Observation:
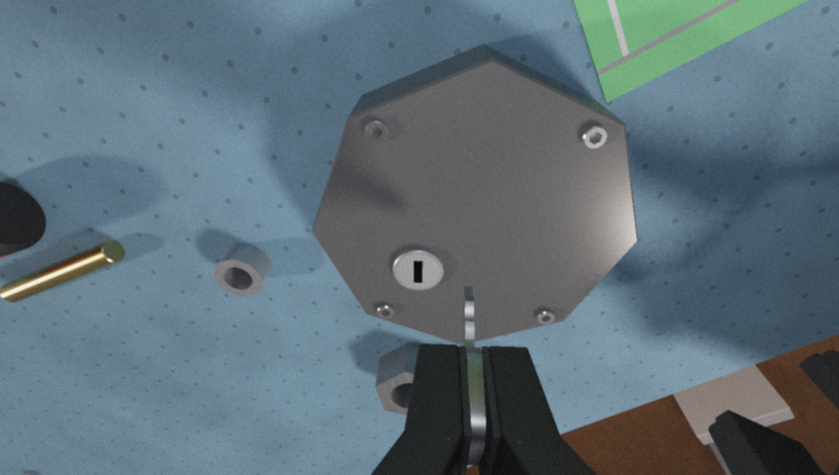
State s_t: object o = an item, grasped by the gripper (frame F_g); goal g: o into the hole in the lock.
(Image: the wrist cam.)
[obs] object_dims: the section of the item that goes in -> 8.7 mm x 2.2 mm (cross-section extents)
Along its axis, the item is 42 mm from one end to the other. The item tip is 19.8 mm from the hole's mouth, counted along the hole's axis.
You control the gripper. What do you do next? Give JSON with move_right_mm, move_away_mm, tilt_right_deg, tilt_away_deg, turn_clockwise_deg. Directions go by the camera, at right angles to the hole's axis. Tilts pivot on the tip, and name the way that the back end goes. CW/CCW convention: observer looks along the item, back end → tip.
{"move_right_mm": -14.9, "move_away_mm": 9.7, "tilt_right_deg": 2, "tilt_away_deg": -12, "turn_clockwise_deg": 0}
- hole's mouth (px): (418, 271)
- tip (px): (467, 289)
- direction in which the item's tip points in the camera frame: [0.06, -0.72, 0.69]
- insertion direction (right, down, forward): [0.04, -0.56, 0.83]
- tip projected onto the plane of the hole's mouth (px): (463, 247)
